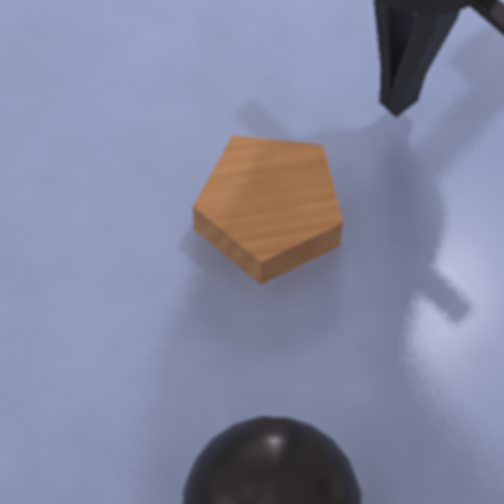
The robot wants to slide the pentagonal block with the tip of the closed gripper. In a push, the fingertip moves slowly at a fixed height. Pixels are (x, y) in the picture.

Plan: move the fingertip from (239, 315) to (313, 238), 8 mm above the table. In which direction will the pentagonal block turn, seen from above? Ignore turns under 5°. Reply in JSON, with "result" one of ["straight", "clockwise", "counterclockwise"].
{"result": "counterclockwise"}
